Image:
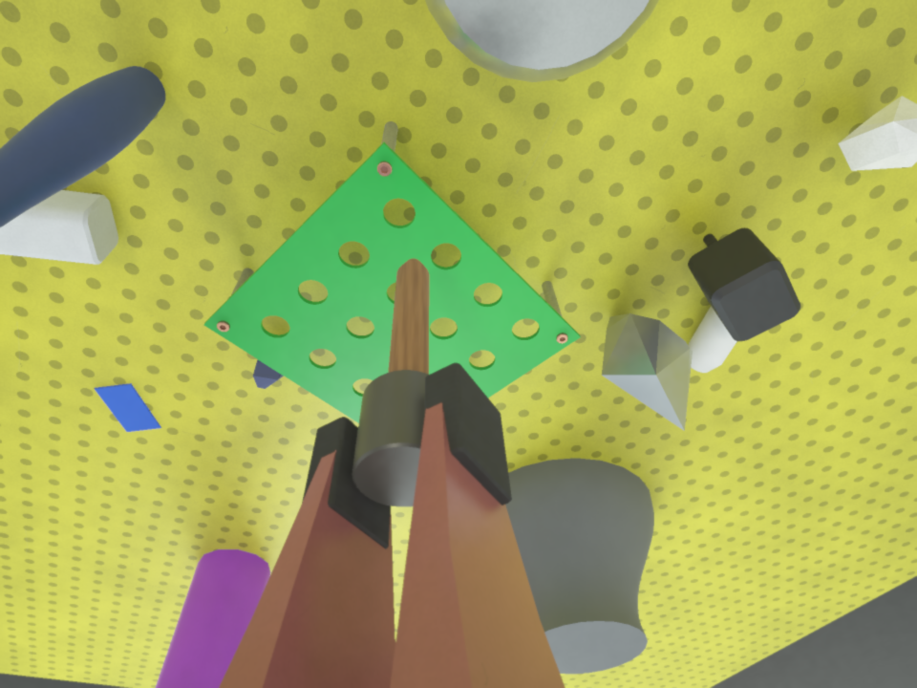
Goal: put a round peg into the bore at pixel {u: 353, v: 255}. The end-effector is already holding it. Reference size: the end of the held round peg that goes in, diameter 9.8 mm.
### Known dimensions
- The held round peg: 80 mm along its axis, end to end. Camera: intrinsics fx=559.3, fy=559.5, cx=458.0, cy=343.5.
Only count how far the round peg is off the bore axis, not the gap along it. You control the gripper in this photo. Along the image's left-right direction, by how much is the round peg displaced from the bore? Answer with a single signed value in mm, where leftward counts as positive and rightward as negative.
-19.8 mm
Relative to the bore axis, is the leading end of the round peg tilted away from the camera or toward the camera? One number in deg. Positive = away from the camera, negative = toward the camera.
0
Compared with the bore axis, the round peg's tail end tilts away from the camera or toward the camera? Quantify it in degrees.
0°
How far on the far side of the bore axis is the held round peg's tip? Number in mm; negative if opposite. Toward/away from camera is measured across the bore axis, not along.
-15.9
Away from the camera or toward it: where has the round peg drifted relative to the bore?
Toward it
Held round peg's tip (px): [413, 265]
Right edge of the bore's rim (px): [369, 257]
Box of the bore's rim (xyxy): [338, 241, 369, 268]
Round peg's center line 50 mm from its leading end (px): [408, 375]
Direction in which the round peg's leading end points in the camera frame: [-0.04, -0.64, 0.77]
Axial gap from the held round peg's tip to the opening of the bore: 27.0 mm
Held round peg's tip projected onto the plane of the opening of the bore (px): [415, 224]
